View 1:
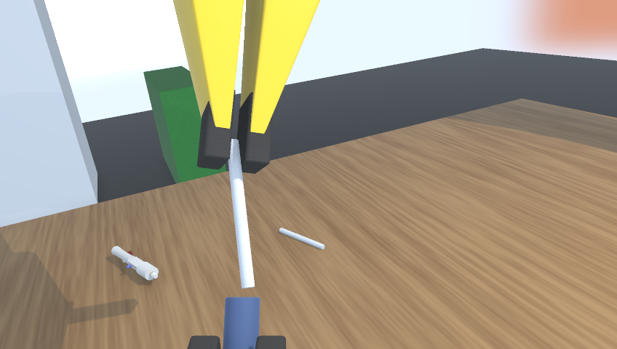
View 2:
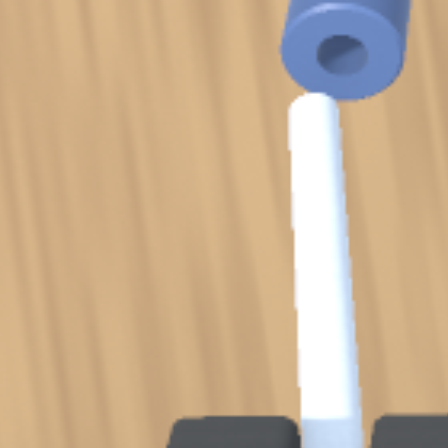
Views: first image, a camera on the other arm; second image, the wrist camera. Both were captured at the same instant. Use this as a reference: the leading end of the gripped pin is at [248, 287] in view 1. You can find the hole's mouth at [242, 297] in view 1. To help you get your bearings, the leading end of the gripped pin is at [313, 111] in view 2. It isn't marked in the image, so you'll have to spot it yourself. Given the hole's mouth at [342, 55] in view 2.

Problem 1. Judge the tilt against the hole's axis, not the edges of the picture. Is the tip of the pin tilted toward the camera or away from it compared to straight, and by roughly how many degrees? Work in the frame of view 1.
Away from the camera, 2°
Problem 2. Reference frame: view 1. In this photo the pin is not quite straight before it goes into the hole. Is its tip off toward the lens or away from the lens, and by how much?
Away from the lens, 2°
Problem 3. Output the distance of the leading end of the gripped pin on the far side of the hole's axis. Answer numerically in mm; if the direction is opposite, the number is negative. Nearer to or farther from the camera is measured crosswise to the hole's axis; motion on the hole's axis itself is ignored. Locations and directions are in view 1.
4.3
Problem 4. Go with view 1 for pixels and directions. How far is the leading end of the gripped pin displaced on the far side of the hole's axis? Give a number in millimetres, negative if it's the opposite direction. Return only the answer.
4.3
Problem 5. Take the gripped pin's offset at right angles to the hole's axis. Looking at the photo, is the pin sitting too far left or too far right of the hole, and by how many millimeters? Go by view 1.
Too far right, 1.7 mm
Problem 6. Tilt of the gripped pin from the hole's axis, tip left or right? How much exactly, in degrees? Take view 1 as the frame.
Right, 8 deg
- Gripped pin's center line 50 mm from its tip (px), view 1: [232, 143]
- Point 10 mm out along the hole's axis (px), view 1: [243, 265]
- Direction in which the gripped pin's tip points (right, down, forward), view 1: [0.14, 0.97, -0.21]
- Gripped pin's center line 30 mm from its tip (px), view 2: [328, 368]
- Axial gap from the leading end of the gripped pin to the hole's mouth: 2.9 mm
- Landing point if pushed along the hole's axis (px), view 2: [317, 89]
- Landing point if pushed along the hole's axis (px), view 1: [248, 297]
